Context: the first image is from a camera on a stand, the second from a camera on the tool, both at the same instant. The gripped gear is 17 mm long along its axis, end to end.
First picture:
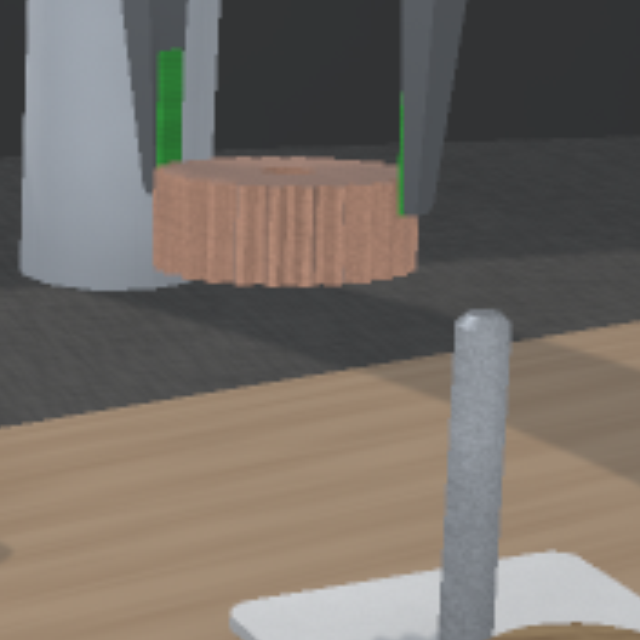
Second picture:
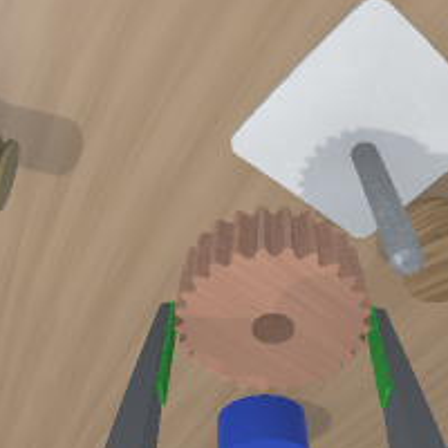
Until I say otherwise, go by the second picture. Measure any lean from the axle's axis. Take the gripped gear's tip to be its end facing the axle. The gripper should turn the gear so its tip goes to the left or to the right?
So the tip goes to the left.

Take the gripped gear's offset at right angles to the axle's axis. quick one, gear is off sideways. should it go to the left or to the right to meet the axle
to the right

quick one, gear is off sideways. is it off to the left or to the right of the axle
to the left

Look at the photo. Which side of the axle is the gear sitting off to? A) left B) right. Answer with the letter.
A

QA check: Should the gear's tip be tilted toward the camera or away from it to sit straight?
The tip should be tilted 5° toward the camera.

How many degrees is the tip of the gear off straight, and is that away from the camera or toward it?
5°, away from the camera

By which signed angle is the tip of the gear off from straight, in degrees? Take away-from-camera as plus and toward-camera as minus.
+5°
